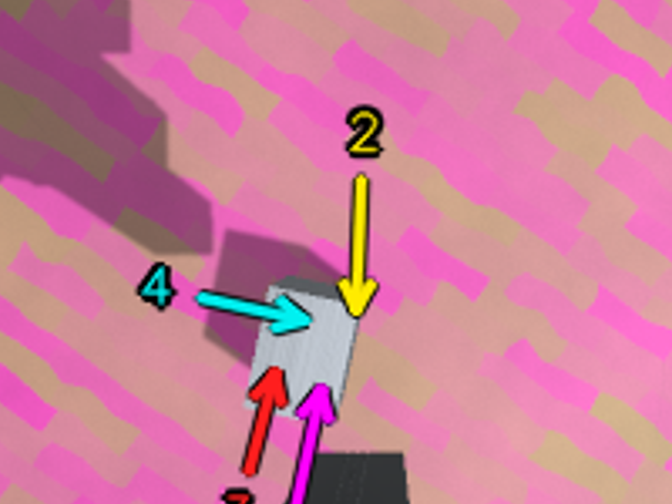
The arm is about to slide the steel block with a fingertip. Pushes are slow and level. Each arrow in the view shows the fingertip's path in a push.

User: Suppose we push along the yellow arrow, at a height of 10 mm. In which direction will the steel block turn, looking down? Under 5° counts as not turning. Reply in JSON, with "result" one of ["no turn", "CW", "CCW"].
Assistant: {"result": "CW"}
